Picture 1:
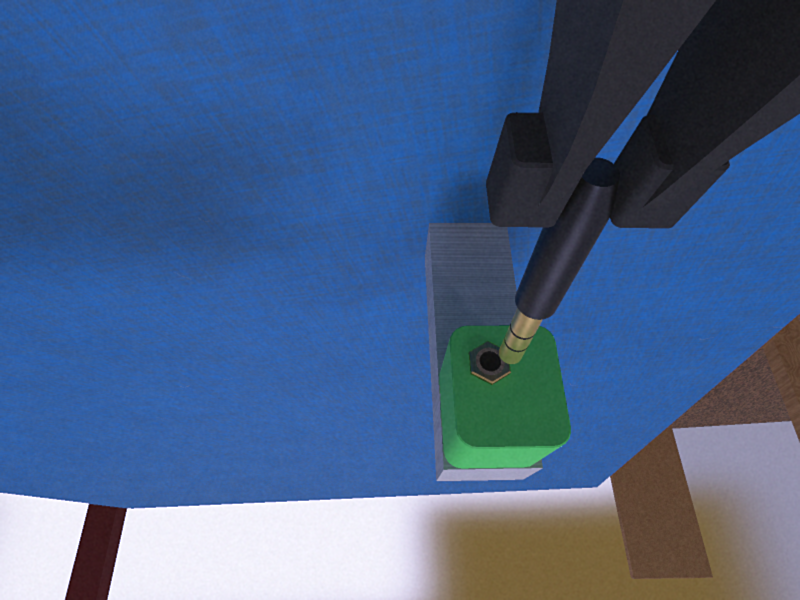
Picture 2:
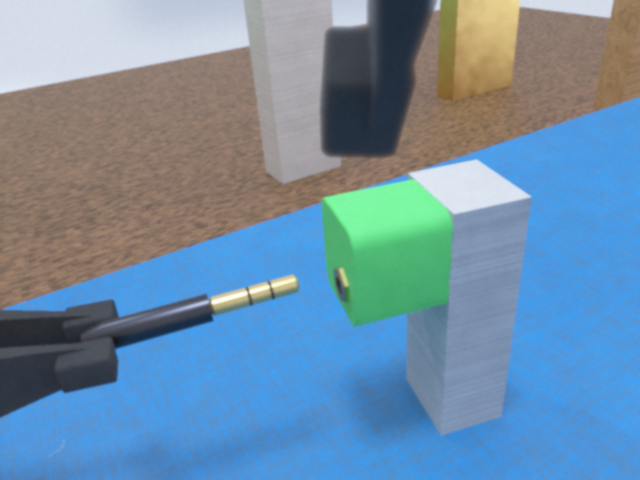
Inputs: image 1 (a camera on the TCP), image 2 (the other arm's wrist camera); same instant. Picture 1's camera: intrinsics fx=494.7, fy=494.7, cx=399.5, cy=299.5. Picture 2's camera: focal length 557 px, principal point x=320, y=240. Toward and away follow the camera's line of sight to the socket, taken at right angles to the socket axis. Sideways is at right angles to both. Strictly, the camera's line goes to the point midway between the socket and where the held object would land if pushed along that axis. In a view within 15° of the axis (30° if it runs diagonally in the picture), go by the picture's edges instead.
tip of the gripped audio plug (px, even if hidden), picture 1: x=509, y=354
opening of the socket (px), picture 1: x=490, y=361
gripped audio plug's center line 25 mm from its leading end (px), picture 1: x=530, y=311
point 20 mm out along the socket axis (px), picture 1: x=504, y=334
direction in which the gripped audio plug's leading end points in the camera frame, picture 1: [0.00, 0.50, 0.87]
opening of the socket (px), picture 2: x=339, y=285
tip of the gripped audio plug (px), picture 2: x=297, y=282
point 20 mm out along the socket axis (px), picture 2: x=282, y=299
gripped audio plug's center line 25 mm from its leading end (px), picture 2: x=225, y=303
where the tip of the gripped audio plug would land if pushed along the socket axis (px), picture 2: x=336, y=273
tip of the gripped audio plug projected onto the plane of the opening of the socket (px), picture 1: x=499, y=371
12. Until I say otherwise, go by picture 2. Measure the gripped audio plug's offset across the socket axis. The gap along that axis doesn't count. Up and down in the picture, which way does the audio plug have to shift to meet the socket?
Down
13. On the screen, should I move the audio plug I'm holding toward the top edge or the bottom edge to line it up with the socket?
bottom
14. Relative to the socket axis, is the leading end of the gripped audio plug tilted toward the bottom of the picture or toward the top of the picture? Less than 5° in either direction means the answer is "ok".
ok
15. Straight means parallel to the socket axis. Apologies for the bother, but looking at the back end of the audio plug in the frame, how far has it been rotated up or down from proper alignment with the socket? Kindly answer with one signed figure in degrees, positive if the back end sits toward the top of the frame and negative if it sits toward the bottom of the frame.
-2°
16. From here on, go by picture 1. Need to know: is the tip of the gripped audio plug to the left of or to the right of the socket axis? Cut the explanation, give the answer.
right
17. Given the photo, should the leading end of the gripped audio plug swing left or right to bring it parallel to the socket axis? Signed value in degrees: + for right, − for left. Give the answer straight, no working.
-2
